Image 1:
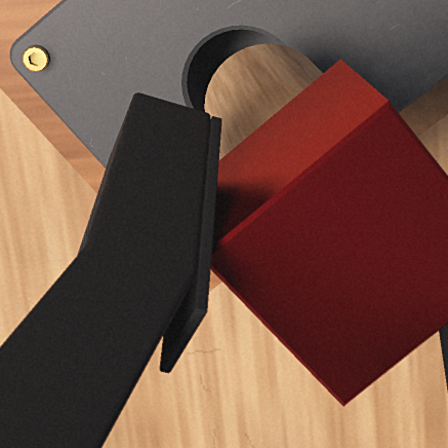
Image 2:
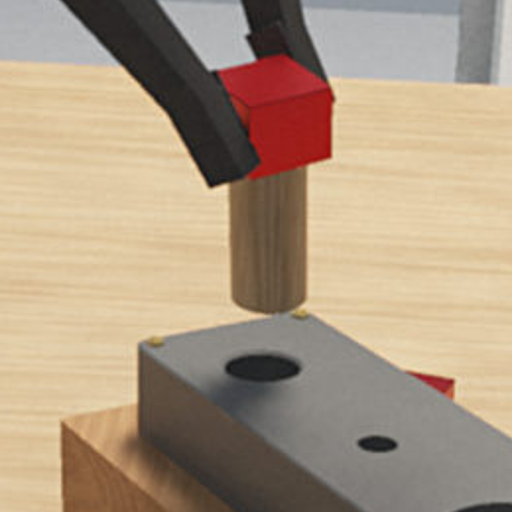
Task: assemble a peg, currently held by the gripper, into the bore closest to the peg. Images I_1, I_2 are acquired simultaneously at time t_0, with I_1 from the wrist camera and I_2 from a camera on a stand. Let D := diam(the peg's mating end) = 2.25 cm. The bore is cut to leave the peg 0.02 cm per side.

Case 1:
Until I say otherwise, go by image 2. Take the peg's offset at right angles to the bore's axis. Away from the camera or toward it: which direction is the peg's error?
Toward the camera.

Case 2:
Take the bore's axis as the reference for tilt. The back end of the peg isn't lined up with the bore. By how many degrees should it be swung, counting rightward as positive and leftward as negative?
+2°

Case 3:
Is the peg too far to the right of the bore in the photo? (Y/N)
Y

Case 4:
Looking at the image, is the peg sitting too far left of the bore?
No

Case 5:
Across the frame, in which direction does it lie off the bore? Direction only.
right

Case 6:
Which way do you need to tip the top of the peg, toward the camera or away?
away
